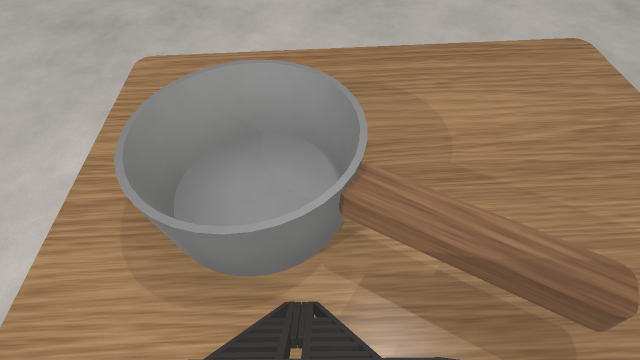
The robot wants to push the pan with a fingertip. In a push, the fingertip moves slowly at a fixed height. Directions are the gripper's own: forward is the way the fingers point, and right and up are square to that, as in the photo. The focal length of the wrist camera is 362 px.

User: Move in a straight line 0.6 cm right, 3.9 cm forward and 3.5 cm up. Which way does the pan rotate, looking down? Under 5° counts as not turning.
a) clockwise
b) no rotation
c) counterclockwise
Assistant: c

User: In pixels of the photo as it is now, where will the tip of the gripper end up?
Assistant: [317, 198]

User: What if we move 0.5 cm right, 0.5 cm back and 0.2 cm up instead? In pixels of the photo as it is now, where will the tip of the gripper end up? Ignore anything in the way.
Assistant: [314, 308]

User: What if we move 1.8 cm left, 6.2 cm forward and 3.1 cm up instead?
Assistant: [273, 199]

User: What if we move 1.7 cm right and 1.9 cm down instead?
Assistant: [344, 351]
